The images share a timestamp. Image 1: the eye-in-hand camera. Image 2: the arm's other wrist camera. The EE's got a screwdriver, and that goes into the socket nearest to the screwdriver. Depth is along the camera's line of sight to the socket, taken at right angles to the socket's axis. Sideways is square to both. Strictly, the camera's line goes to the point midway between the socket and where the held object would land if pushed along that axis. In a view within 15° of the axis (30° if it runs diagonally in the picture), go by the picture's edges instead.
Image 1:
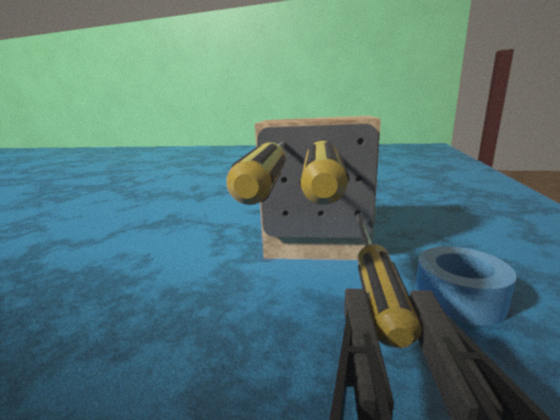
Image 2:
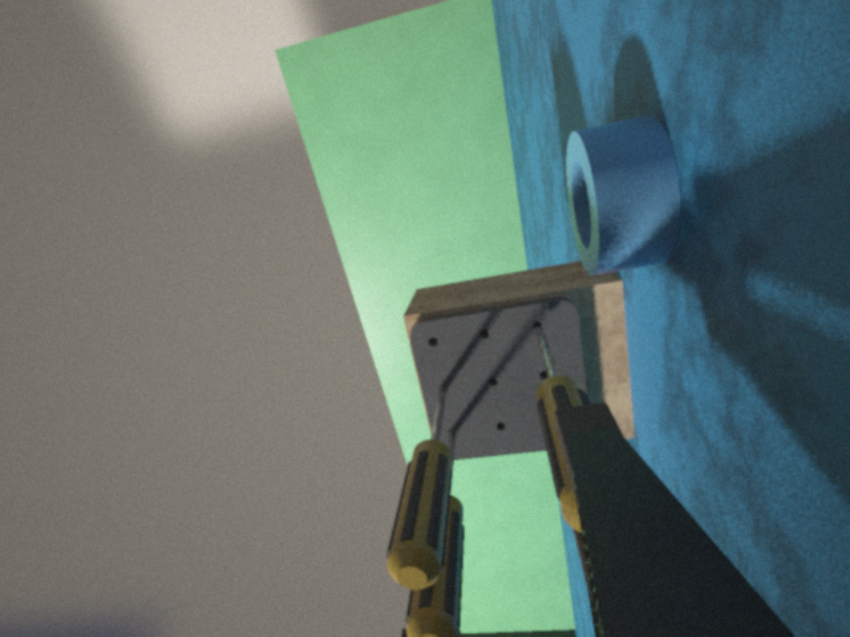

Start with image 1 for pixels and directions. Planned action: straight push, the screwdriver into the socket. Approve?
Yes. It's lined up and straight, so guide it straight in.
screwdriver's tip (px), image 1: (358, 216)
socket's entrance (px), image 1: (357, 213)
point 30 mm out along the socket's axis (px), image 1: (364, 233)
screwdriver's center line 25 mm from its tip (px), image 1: (364, 233)
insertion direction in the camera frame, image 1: [0.12, -0.33, 0.94]
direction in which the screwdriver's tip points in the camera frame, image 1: [0.13, -0.33, 0.94]
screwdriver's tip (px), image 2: (538, 330)
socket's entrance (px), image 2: (537, 326)
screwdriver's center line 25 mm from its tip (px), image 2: (547, 356)
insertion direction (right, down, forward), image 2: [0.12, -0.33, 0.94]
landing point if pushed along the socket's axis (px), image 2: (537, 325)
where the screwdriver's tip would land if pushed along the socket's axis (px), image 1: (357, 213)
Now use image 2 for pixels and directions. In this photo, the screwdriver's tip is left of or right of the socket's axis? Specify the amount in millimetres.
0 mm
